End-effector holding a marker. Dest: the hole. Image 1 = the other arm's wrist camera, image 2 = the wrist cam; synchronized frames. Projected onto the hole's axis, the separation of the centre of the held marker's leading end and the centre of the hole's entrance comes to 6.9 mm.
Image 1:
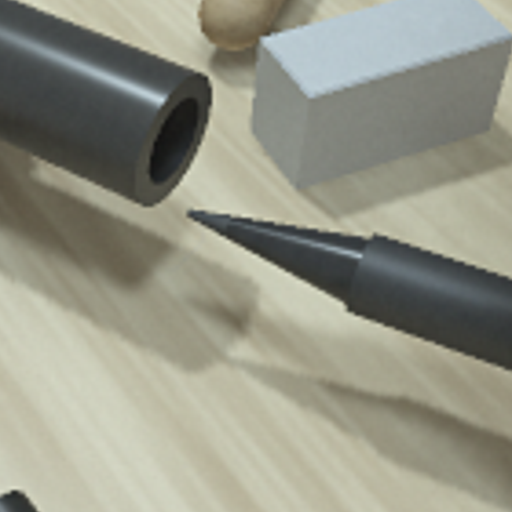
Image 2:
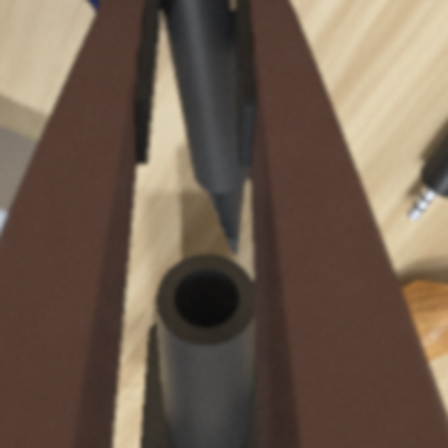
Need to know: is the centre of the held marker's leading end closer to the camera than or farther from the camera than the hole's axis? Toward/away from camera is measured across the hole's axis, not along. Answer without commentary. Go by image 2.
Farther
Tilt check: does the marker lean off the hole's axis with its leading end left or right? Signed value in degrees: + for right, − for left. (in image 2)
6
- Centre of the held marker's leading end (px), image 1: [188, 212]
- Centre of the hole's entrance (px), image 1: [174, 141]
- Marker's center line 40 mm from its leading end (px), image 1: [444, 301]
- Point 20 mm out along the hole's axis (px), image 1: [288, 189]
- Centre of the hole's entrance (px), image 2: [206, 297]
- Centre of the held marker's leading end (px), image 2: [235, 252]
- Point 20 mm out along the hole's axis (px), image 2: [205, 240]
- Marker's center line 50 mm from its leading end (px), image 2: [210, 90]
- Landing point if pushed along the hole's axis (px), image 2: [235, 271]
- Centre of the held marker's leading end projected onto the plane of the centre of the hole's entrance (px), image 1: [151, 195]
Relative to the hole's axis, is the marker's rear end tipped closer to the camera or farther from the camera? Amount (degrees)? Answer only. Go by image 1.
Farther, 3 degrees
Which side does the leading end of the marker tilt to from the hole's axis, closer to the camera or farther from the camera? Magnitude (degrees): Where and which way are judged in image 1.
Closer, 3 degrees
